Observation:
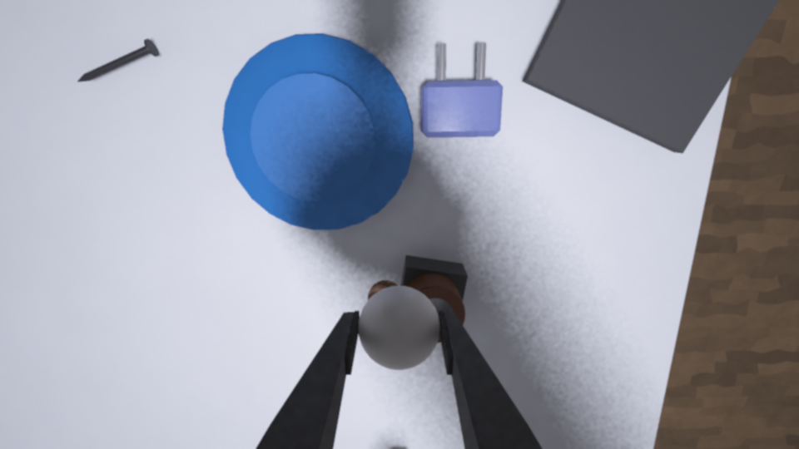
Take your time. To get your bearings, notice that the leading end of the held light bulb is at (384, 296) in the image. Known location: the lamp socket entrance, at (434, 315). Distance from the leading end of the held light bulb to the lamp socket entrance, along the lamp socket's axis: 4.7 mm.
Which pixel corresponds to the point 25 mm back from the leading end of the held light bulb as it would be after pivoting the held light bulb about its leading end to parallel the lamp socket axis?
(382, 318)

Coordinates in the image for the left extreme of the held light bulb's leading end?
(368, 298)

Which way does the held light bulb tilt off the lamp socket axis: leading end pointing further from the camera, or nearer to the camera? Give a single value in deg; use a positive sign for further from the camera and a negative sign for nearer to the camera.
1.4

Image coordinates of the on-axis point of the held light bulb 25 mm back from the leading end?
(393, 315)

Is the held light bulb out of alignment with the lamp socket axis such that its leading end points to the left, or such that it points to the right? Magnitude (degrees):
Left, 10.9°

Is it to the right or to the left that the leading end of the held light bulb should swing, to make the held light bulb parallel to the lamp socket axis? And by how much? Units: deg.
Right, 10.9°

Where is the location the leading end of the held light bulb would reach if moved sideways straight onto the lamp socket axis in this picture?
(435, 319)

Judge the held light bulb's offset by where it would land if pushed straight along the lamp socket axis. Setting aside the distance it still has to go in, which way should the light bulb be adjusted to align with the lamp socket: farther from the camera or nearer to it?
Farther

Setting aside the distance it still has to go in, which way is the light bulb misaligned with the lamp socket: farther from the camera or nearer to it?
Nearer

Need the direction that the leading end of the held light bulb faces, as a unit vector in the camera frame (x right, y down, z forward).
[-0.19, -0.17, 0.97]
